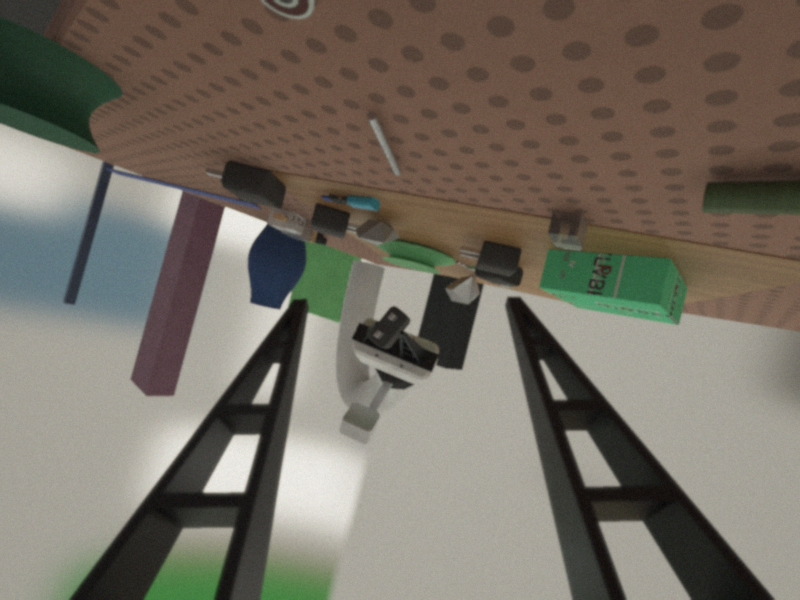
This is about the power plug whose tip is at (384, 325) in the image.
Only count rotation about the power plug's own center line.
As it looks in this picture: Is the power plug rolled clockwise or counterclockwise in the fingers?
Clockwise
